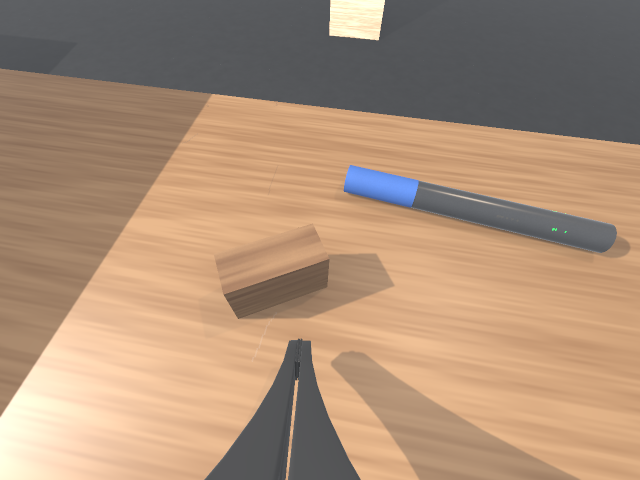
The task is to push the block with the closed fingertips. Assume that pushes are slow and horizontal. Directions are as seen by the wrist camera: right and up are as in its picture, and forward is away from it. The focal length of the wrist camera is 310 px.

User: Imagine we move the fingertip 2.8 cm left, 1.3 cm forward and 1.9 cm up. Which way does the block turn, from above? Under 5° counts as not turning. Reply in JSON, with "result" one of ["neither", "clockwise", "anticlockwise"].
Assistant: {"result": "clockwise"}
